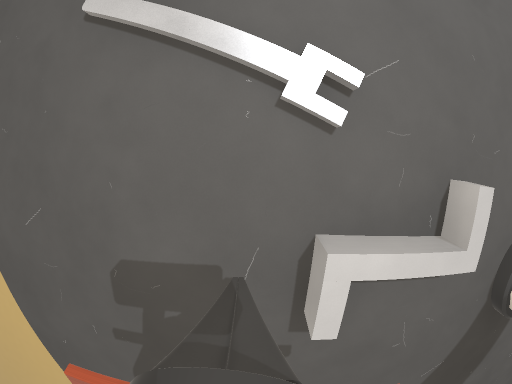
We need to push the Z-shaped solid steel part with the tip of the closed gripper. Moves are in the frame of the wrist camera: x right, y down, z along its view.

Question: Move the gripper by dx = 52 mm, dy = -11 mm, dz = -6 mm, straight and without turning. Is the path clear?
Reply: No

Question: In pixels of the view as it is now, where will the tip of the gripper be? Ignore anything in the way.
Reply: [333, 268]

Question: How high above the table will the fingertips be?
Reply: 22 mm

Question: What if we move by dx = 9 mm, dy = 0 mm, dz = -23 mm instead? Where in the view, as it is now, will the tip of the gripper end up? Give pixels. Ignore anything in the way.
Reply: [254, 302]

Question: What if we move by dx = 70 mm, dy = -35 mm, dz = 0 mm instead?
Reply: [362, 222]

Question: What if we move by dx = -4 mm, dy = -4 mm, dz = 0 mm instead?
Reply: [230, 279]

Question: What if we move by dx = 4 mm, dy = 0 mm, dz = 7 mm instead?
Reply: [246, 281]
